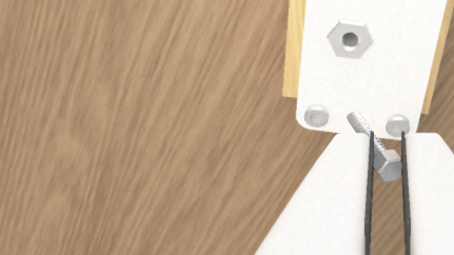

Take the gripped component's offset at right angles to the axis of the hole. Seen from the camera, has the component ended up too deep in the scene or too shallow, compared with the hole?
Too deep
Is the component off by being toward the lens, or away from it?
Away from the lens, 3 mm.
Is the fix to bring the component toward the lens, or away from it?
Toward the lens, 3 mm.
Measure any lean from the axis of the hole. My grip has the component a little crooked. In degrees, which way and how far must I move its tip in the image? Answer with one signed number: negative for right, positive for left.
-24°
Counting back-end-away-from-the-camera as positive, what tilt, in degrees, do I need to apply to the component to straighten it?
5 degrees
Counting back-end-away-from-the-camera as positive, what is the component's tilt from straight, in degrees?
-5 degrees
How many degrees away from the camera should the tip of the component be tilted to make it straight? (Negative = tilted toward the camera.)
-5°
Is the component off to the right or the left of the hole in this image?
The right
